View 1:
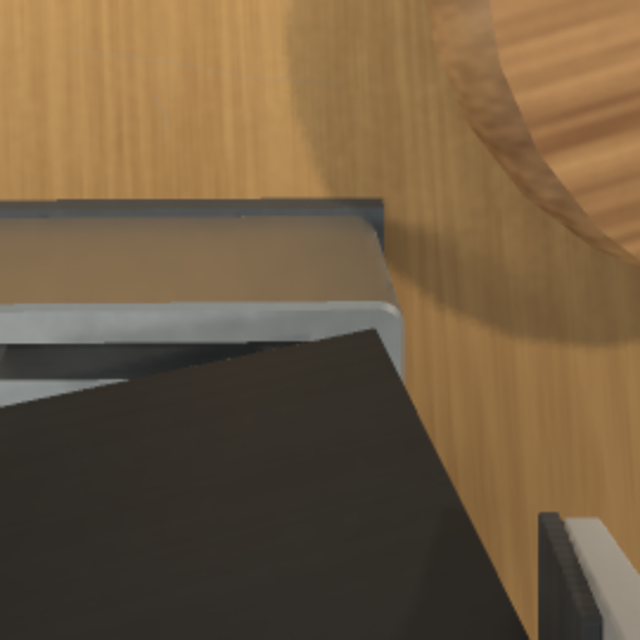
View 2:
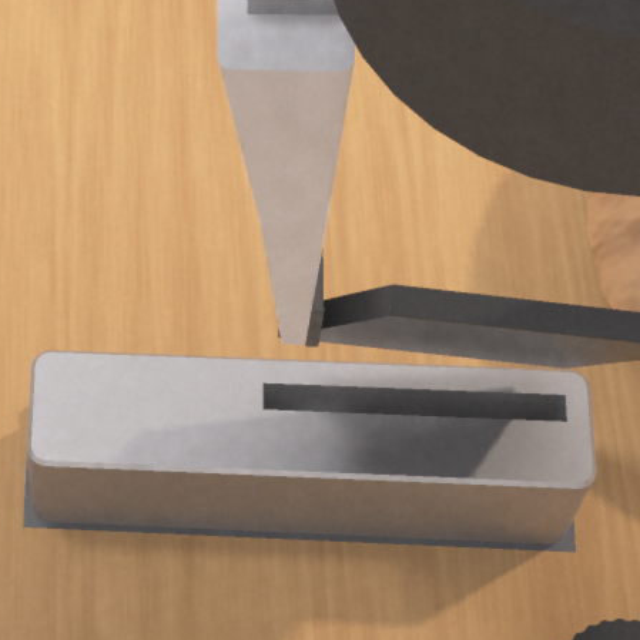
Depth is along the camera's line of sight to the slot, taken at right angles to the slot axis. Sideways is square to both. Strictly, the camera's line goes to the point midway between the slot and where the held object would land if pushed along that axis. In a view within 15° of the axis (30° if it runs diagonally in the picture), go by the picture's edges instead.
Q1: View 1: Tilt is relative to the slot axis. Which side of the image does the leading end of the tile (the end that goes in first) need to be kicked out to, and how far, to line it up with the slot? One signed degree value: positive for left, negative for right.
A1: -17°
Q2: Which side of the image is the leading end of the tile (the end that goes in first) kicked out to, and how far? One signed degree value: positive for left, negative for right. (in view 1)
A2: 17°
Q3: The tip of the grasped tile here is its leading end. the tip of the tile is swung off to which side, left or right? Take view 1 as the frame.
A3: left
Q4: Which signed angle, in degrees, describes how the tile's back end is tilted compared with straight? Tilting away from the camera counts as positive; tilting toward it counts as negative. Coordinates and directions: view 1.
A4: +18°
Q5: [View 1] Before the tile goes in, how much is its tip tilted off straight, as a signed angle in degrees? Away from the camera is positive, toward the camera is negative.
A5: -18°
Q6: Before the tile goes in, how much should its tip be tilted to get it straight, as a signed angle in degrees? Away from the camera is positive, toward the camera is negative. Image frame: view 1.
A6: +18°
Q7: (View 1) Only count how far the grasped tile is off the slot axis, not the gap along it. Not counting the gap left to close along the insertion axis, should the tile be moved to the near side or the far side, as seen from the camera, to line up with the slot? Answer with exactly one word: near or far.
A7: far
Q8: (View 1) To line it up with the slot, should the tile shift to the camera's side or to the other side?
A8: the other side
